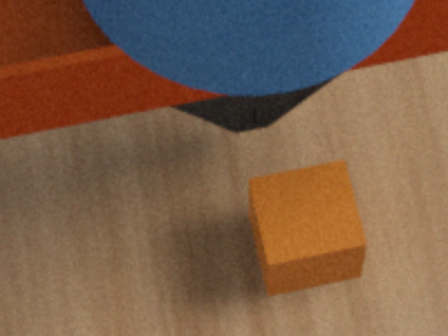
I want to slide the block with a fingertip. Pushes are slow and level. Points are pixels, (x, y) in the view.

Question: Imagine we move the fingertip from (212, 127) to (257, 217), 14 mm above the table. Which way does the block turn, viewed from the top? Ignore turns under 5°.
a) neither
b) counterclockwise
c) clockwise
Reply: b
